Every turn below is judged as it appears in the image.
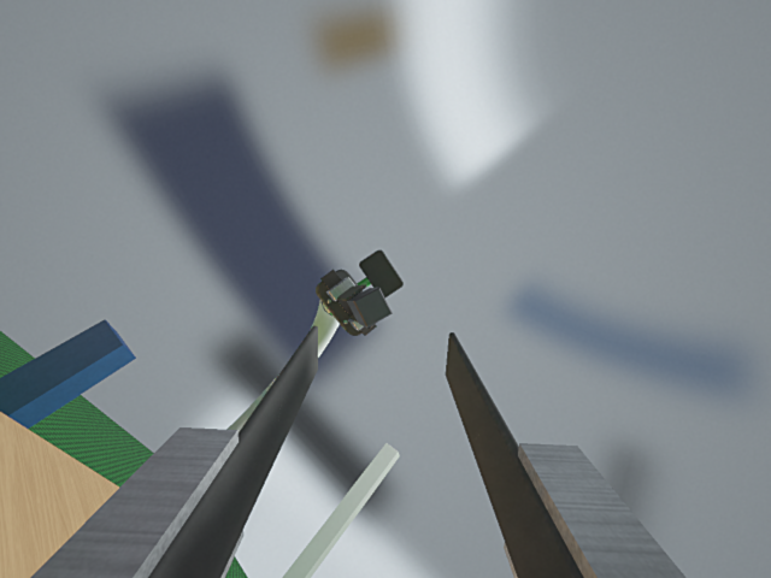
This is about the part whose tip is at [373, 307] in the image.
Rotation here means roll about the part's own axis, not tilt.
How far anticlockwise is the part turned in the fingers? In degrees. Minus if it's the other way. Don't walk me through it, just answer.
-10
